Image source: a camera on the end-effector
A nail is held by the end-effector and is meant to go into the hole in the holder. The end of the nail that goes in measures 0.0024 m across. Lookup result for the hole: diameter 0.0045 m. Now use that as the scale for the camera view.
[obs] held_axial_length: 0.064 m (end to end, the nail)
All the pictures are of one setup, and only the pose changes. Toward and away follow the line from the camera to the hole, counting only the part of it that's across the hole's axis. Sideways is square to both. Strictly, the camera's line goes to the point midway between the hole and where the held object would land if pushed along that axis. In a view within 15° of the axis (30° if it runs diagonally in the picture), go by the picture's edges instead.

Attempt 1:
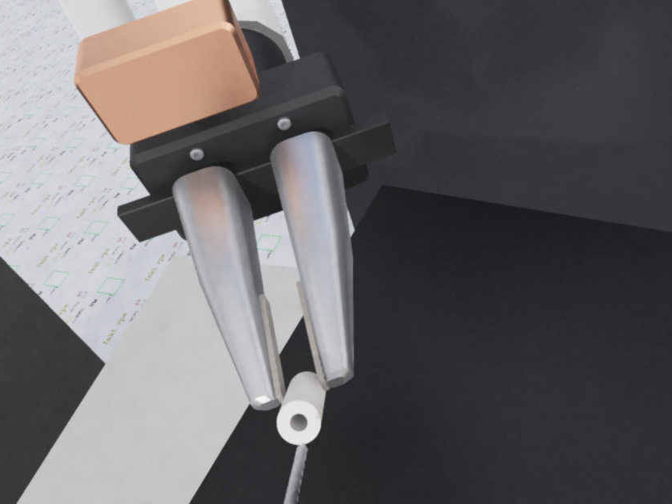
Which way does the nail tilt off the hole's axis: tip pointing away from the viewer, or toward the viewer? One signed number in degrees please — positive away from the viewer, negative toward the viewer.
0
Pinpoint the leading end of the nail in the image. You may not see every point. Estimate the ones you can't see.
(303, 443)
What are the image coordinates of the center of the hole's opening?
(298, 422)

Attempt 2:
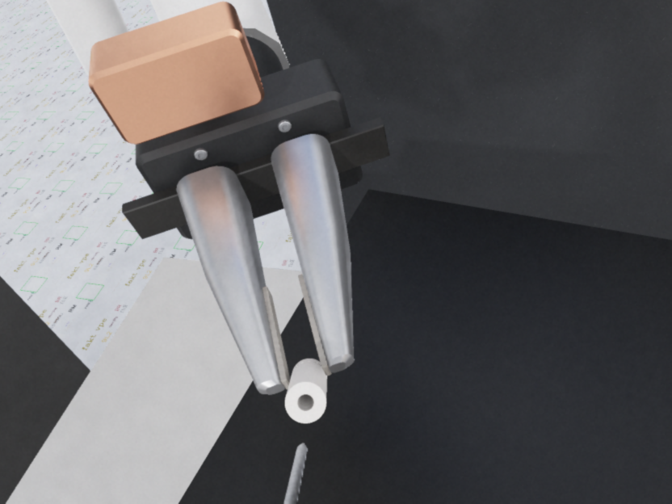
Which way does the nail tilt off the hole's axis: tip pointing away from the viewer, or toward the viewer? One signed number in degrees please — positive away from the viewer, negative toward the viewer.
-1
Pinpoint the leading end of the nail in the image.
(303, 443)
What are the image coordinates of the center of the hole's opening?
(305, 402)

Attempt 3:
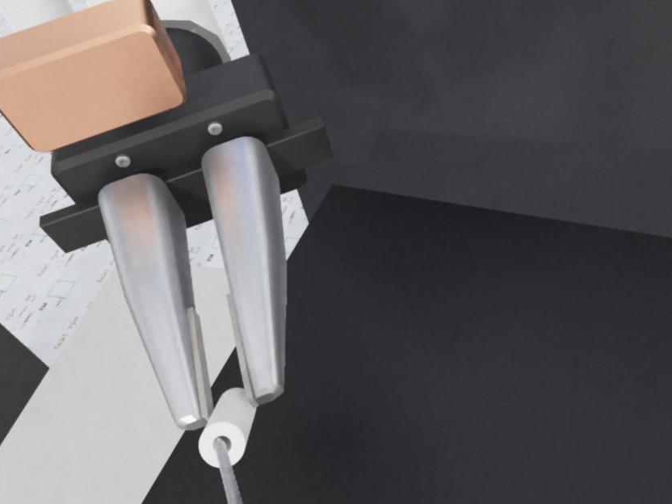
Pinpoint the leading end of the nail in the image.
(218, 438)
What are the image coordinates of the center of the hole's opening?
(222, 444)

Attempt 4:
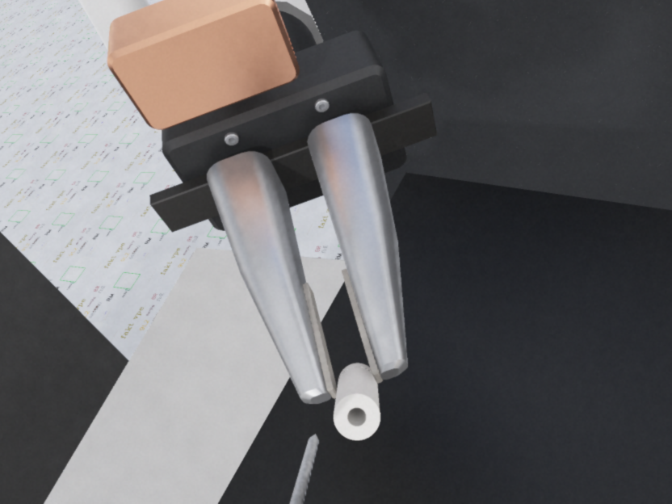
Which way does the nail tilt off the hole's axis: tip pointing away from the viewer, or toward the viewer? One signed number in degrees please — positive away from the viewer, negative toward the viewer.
-2
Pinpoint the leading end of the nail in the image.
(315, 434)
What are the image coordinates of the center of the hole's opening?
(356, 417)

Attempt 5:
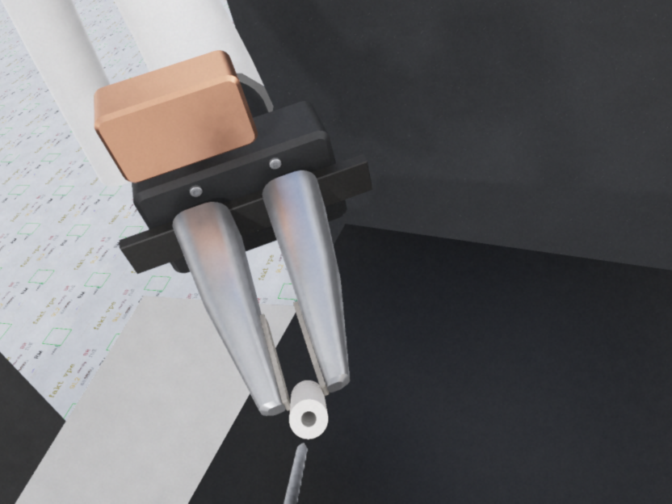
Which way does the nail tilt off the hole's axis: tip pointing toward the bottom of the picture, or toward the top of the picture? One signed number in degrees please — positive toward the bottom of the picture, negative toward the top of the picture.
-5
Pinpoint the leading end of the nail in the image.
(303, 443)
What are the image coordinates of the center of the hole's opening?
(308, 419)

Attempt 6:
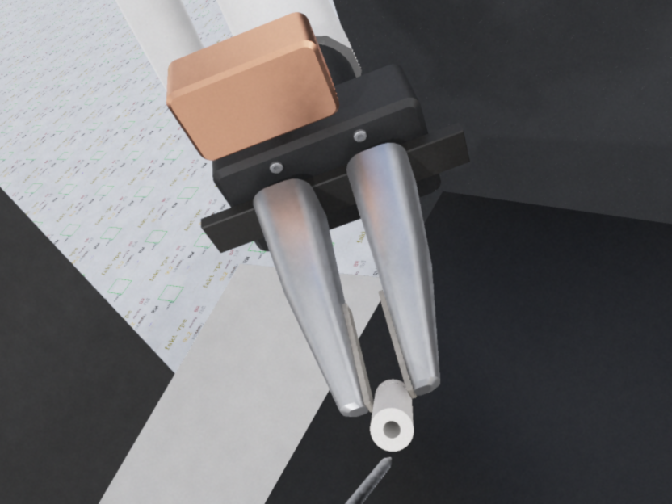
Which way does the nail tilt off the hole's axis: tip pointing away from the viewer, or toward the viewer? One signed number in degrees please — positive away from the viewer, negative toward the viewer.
+1
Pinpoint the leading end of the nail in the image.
(390, 457)
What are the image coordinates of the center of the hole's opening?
(391, 429)

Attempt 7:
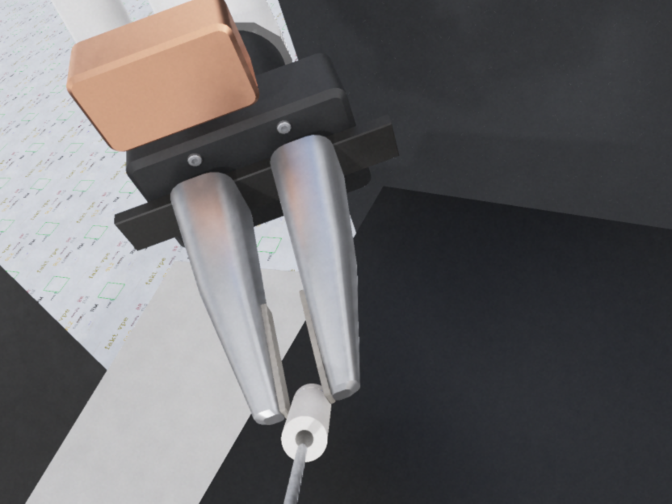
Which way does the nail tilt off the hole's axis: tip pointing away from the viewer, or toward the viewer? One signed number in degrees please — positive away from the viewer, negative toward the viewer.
0
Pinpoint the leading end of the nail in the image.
(303, 443)
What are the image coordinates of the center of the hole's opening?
(304, 439)

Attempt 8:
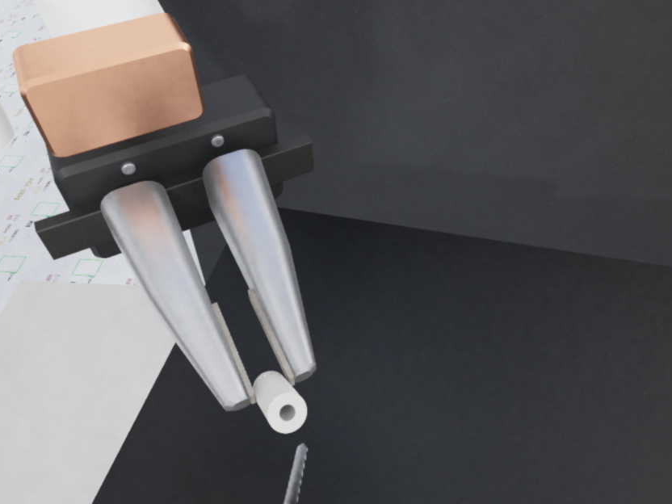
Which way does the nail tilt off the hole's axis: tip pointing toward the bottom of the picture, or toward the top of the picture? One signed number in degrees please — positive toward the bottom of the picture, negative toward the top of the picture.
-2
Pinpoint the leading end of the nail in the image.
(303, 443)
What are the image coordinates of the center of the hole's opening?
(287, 412)
